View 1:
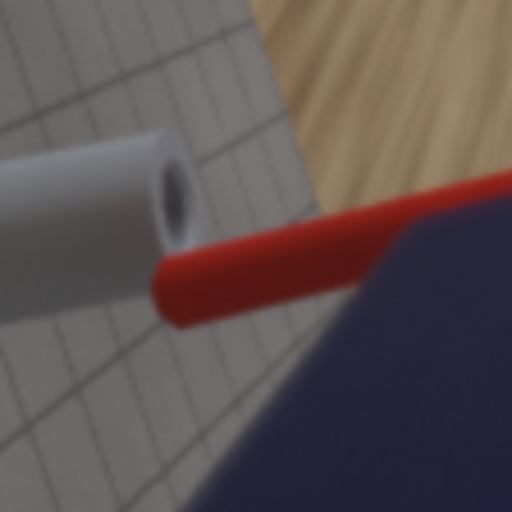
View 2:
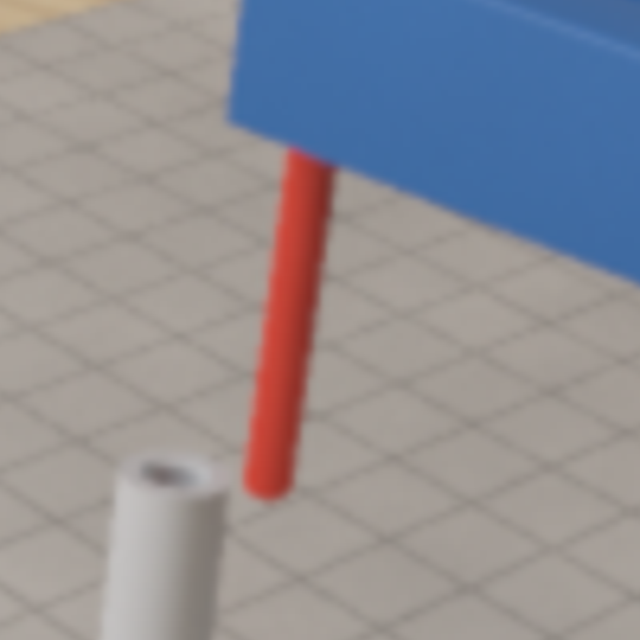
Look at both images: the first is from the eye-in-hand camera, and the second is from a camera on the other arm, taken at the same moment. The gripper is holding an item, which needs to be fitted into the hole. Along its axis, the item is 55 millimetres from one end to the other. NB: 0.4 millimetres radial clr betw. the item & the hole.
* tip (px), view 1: [161, 296]

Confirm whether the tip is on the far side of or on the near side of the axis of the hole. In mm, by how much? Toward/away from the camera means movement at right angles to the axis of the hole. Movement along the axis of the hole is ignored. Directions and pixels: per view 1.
6.5 mm to the near side

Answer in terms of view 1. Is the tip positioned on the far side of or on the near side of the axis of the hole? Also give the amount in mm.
6.5 mm to the near side

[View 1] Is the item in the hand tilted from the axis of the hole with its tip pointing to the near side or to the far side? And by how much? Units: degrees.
5° to the far side

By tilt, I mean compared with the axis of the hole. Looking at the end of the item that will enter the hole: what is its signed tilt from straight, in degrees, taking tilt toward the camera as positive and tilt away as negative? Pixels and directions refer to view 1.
-5°

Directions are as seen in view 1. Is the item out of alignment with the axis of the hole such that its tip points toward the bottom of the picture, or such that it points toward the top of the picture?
down

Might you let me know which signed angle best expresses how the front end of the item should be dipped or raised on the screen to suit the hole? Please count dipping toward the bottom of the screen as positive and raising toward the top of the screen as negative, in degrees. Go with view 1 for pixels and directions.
-3°

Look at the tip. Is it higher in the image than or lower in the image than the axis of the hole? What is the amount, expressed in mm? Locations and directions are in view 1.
4.6 mm lower

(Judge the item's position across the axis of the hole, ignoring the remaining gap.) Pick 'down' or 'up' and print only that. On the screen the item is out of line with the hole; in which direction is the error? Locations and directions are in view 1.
down
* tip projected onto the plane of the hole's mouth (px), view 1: [156, 297]
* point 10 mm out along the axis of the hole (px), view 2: [187, 358]
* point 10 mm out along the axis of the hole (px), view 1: [353, 173]
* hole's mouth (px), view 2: [175, 473]
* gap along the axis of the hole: 0.3 mm
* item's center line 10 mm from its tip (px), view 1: [337, 251]
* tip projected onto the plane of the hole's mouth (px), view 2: [266, 496]
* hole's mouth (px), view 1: [179, 208]
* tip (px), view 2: [266, 493]
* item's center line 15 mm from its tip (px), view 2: [289, 328]

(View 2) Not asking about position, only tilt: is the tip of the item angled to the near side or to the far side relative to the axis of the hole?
far side

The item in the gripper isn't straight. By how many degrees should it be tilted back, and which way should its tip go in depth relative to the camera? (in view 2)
6°, tip toward the camera
